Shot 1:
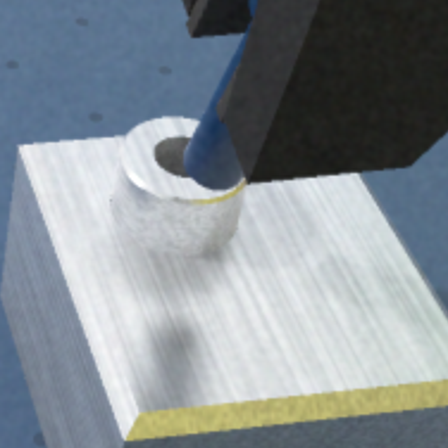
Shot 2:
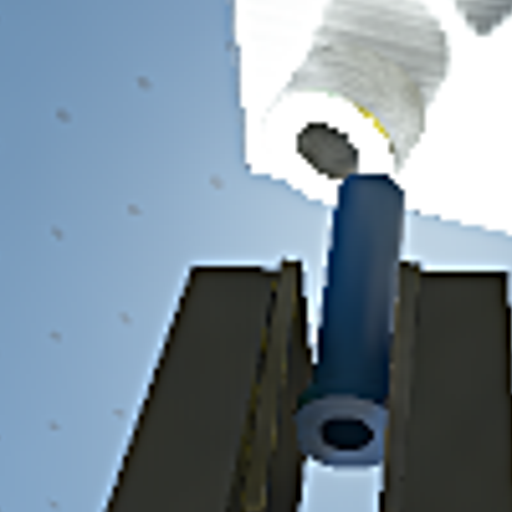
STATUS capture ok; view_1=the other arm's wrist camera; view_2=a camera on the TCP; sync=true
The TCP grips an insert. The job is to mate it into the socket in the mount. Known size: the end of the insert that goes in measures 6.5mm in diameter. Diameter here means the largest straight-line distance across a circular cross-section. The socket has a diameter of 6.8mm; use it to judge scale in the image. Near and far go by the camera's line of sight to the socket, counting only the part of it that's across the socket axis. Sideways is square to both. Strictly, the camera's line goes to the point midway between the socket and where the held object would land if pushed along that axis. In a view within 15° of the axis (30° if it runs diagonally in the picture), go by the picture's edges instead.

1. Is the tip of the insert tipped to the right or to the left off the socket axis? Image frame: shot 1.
Left
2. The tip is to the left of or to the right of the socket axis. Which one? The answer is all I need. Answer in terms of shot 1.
Right
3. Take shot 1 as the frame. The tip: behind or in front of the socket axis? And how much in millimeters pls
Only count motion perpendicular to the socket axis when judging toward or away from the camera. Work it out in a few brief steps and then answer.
Shot 1: tip at (213, 163), socket at (184, 156)
Shot 2: tip at (371, 197), socket at (327, 151)
Let g be the gap along the axis, d the offset away from shot 1's camera, and s the offset to the right in shot 1
s ≈ 3.1 mm
In shot 1 it looks 0.0 mm out along the axis: 0.76 g + 0.65 d - 0.01 s = 0.0
In shot 2 it looks 5.7 mm across the axis (right is positive): -1.0 d - 0.01 s = 5.7
Solving: g = 4.9 mm, d = -5.7 mm
Final answer: In front, 5.7 mm
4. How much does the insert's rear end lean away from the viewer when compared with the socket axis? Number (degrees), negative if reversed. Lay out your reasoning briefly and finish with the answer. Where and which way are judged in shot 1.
Tip at (213, 163)
10 mm back along its center line: (241, 113)
If it were straight, that would be at (230, 89)
The difference has a component of 16.7 px toward the viewer
At about 6.26 px/mm, that's 16.7 / 6.26 = 2.7 mm
Its rear end leans asin(2.7 / 10) = 16° that way, so its tip points away from the viewer
Final answer: -16
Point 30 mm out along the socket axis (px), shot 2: (185, 361)
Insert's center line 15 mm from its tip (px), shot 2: (359, 309)
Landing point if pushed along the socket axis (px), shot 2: (391, 165)
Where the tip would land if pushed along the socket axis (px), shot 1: (206, 198)
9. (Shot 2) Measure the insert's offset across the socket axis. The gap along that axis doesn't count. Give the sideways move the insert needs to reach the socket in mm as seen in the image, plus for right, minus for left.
-5.8 mm
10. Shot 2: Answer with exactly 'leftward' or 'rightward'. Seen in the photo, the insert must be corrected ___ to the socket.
leftward
